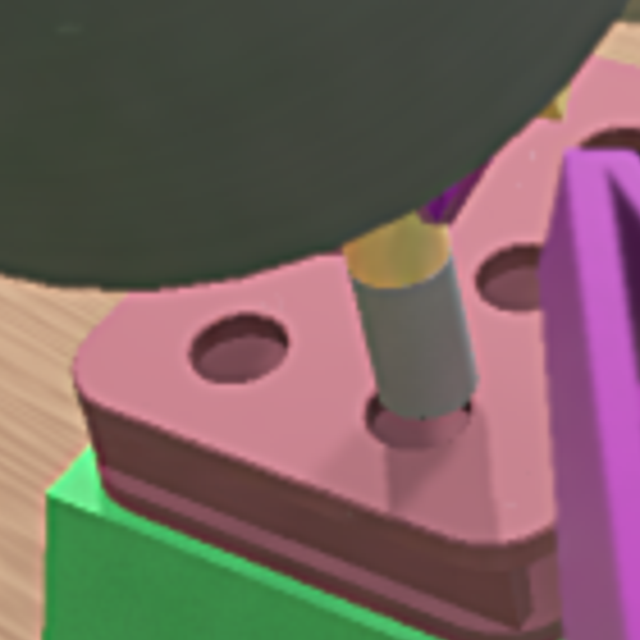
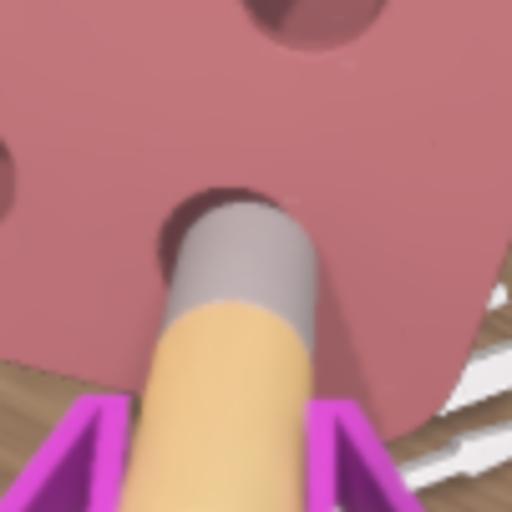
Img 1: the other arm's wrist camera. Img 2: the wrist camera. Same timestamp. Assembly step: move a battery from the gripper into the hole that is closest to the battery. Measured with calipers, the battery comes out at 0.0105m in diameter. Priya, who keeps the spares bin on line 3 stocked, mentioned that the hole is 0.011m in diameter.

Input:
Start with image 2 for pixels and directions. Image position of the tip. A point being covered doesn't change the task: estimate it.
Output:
(247, 265)

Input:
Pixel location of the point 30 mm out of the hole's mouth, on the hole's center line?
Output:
(216, 455)

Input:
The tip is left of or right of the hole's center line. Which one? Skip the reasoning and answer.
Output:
right

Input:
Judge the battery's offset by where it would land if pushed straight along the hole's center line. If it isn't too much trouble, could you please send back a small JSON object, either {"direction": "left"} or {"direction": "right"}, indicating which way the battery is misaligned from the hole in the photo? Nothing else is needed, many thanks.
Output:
{"direction": "right"}

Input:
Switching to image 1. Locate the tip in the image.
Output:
(428, 386)

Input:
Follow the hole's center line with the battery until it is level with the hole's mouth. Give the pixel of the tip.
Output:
(432, 407)

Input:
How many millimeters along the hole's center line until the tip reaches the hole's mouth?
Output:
3.0 mm

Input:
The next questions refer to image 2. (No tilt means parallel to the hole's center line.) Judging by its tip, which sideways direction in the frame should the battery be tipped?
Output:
Left

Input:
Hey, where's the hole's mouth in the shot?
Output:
(229, 256)

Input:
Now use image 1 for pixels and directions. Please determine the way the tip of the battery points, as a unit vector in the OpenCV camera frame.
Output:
[0.23, 0.84, 0.49]

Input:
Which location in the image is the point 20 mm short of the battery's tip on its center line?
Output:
(394, 234)

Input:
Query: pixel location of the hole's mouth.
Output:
(417, 410)

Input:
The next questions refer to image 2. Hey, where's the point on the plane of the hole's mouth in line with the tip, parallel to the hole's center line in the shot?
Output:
(248, 249)
